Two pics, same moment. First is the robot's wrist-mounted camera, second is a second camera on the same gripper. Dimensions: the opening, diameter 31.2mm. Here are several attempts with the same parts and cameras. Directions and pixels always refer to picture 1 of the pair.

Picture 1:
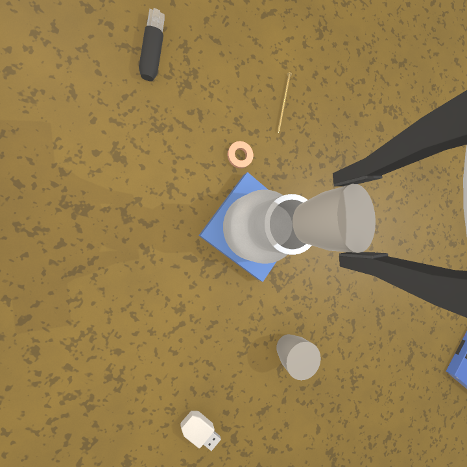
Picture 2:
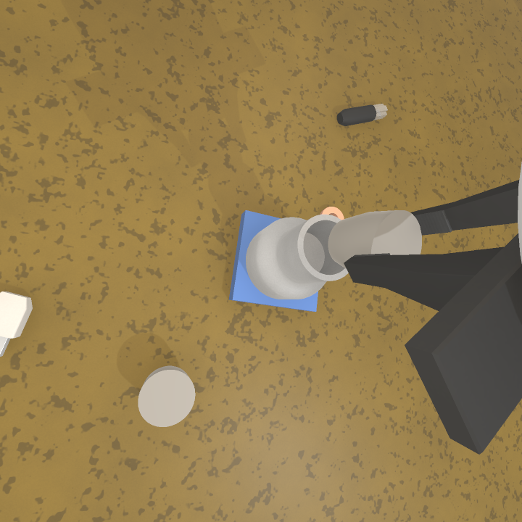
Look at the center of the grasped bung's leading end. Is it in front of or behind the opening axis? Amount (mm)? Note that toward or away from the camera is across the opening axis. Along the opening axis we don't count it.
0.0 mm
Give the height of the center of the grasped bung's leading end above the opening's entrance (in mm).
16.2 mm

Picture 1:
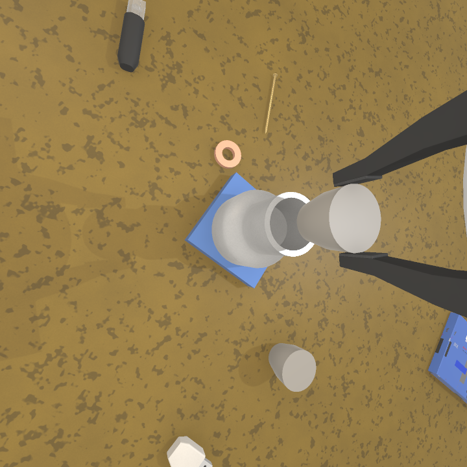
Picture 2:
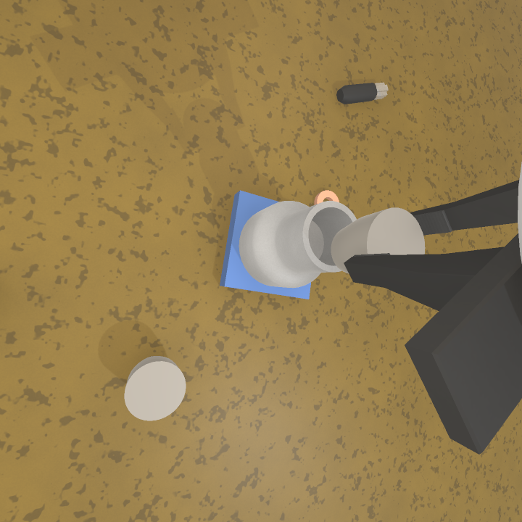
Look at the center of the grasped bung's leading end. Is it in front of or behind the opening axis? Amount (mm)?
Behind, 9.0 mm
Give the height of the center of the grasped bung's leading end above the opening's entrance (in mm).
7.0 mm
